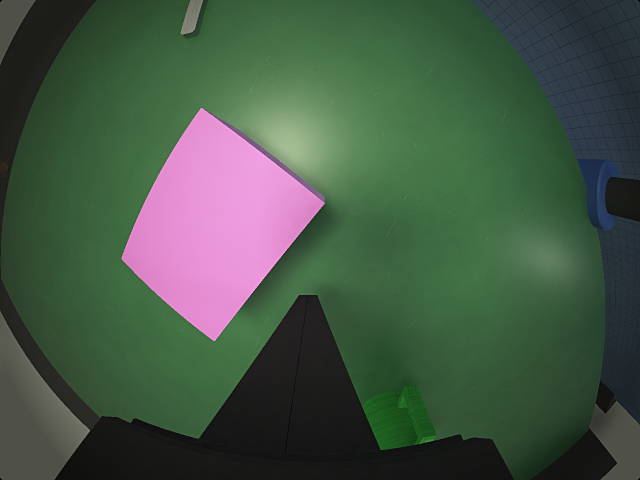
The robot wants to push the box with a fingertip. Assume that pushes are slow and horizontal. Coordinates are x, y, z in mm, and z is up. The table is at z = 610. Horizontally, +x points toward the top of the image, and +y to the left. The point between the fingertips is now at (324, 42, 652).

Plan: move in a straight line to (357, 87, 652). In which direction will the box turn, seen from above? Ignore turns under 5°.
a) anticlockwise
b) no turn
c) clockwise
b

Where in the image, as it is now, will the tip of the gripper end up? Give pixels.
(233, 244)

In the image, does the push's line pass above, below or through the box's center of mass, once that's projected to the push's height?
Through it
